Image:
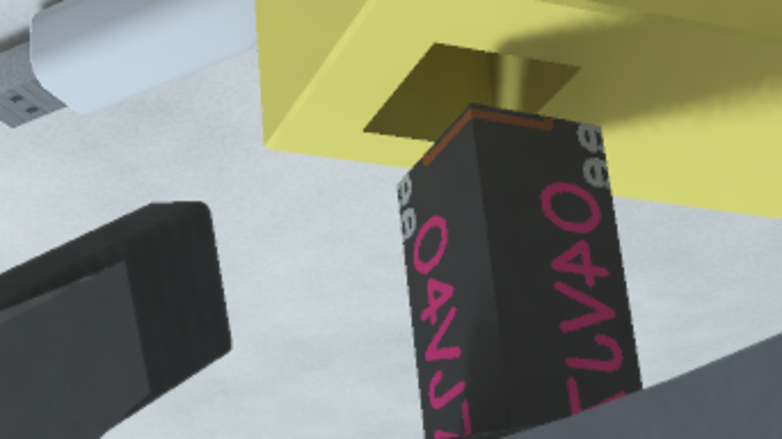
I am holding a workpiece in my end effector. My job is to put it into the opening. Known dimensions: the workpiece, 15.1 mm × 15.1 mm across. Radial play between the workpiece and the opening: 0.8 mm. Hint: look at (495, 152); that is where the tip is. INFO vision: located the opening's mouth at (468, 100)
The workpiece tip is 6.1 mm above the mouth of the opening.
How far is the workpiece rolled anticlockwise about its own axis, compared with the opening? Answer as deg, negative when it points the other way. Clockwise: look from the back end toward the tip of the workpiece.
-1.8

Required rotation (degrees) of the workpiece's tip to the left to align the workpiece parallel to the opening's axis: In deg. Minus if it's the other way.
-1.4

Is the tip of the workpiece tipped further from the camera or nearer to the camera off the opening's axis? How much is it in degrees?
2.4 degrees further

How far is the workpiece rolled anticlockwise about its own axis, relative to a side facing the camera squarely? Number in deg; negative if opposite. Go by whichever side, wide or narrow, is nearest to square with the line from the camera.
-35.7
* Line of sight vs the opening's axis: 59.4 degrees
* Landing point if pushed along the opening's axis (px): (489, 99)
